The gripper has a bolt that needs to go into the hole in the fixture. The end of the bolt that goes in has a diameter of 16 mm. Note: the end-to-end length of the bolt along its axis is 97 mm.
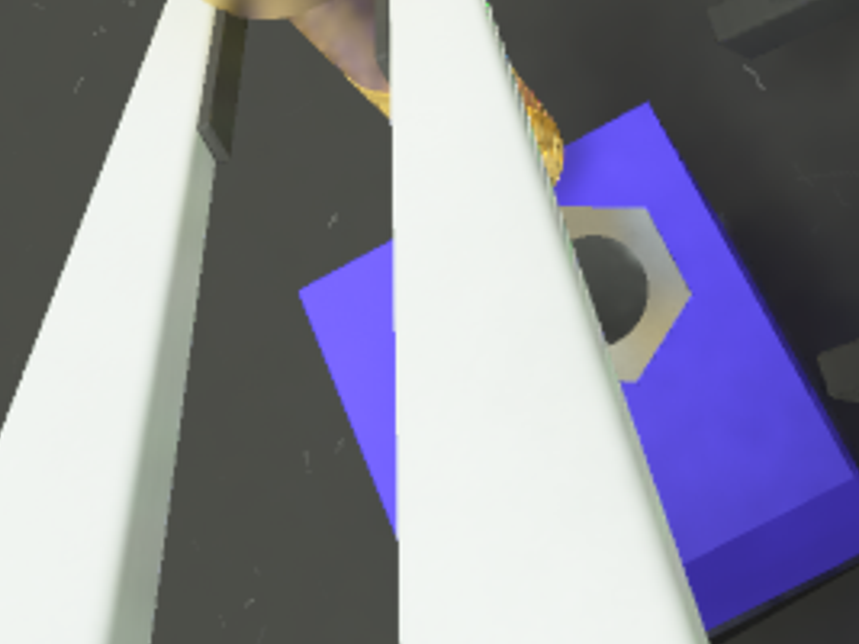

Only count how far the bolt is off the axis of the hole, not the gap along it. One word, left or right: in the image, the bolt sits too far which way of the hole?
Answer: left

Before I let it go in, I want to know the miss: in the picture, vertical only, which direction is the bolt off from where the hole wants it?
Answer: Up

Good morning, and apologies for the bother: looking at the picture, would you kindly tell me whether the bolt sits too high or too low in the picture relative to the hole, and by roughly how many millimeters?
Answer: Too high, by 15.0 mm

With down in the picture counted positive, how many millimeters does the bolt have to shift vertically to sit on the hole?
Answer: 15.0 mm
